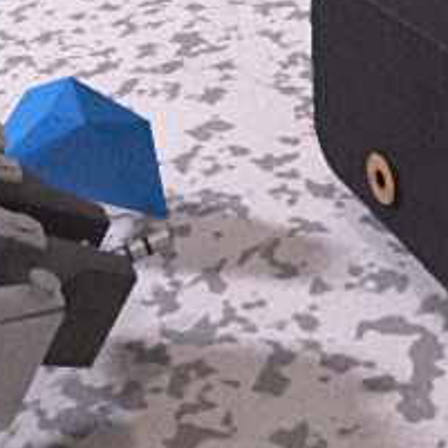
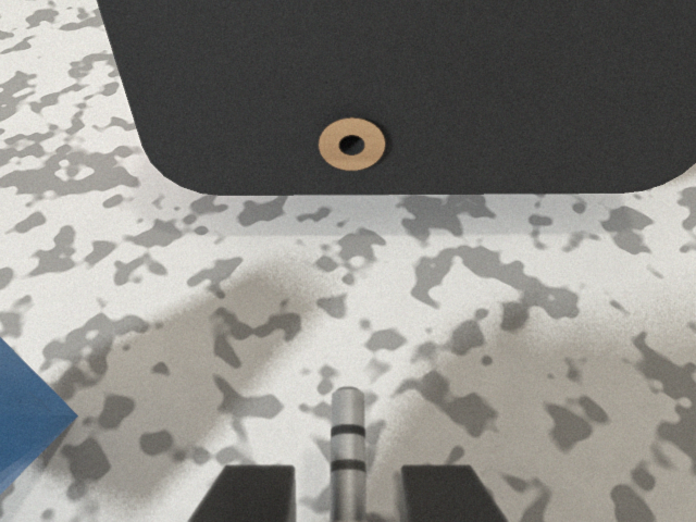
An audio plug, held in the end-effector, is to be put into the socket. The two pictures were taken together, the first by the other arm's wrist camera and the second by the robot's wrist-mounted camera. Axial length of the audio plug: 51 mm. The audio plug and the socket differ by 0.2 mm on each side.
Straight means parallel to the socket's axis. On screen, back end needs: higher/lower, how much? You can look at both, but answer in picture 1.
Higher, 6°

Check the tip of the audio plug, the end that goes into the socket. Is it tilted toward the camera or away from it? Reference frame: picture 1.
Toward the camera

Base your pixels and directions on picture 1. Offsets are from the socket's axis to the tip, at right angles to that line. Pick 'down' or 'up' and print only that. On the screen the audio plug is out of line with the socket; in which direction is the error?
up

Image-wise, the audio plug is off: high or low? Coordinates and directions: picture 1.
High
